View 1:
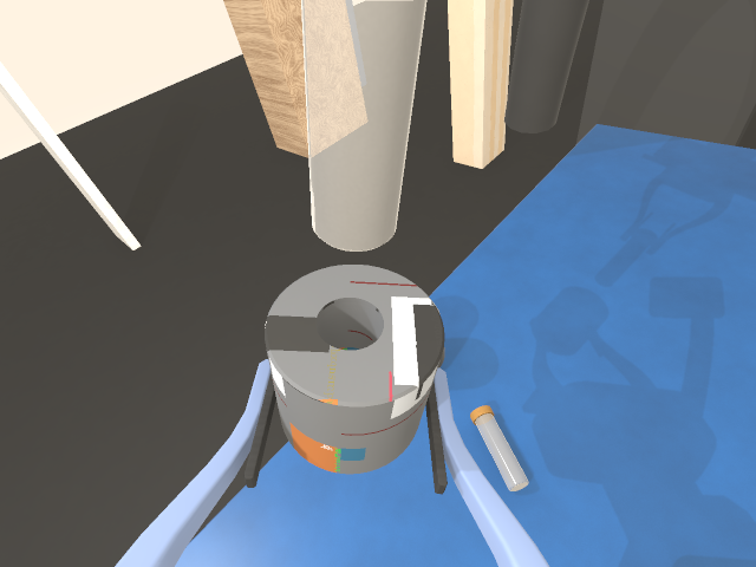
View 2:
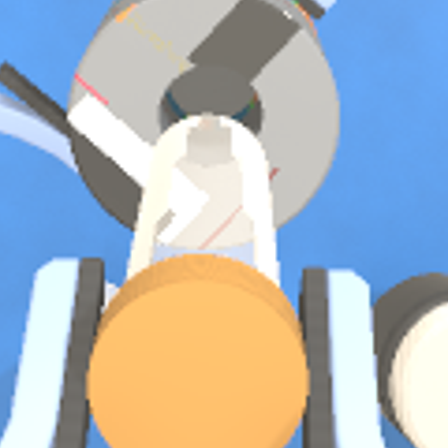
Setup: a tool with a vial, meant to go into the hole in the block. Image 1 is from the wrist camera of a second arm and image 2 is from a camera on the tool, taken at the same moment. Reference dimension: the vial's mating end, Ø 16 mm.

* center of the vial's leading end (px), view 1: (354, 227)
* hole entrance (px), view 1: (350, 322)
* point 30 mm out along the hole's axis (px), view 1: (354, 221)
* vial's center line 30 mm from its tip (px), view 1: (361, 53)
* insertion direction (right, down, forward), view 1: [-0.08, 0.70, 0.71]
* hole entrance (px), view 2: (210, 115)
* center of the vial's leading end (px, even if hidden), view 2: (208, 169)
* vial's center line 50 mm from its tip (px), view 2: (201, 321)
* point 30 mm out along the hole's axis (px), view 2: (207, 172)
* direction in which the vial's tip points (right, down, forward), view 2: [-0.03, -0.19, 0.98]
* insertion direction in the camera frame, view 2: [-0.03, -0.19, 0.98]
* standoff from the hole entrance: 29 mm
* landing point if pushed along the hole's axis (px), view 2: (210, 115)
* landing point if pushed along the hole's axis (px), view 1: (350, 322)
